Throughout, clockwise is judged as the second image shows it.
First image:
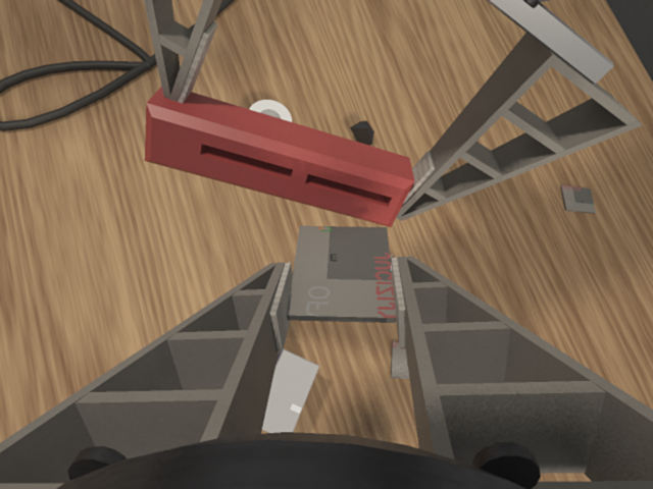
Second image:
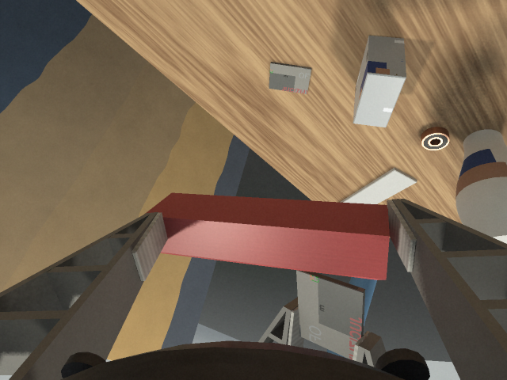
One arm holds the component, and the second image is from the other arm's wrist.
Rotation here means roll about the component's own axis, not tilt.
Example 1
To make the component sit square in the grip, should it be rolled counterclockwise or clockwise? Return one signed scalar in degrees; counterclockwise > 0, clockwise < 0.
-5.4
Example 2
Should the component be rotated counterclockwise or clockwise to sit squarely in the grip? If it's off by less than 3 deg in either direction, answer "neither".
clockwise
